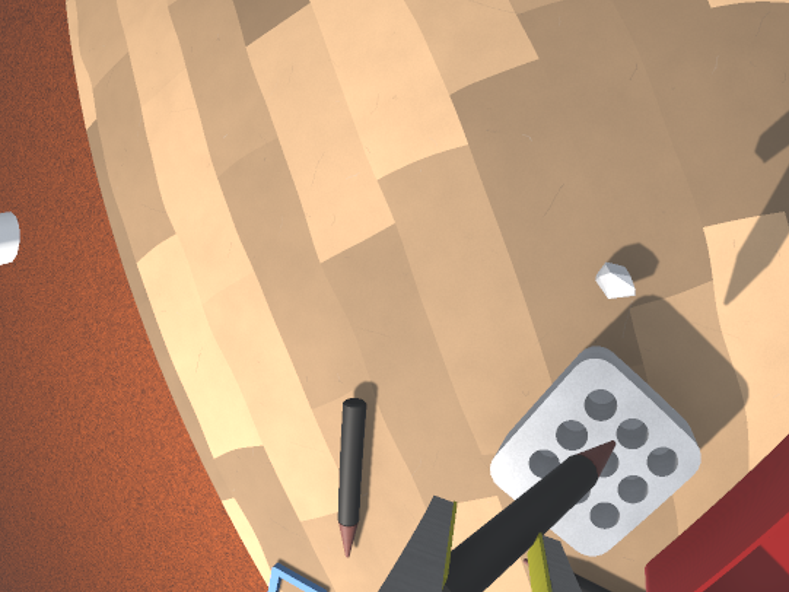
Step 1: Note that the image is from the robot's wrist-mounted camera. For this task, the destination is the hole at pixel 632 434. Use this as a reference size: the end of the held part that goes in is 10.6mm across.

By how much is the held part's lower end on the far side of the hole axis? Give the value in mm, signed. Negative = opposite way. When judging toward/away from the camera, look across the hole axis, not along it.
-6.3
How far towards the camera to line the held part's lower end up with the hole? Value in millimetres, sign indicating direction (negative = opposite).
-6.3
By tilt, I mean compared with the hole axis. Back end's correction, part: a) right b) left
a
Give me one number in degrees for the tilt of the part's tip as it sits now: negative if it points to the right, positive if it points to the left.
-23°
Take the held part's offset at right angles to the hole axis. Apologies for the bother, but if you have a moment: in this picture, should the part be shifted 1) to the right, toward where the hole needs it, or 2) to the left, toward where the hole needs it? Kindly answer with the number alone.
1
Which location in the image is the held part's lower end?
[613, 443]
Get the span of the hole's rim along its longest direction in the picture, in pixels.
32 px
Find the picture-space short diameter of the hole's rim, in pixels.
31 px
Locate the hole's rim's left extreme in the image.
[616, 434]
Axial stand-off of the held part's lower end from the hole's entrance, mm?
26.0 mm
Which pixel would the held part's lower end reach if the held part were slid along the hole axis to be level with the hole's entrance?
[613, 419]
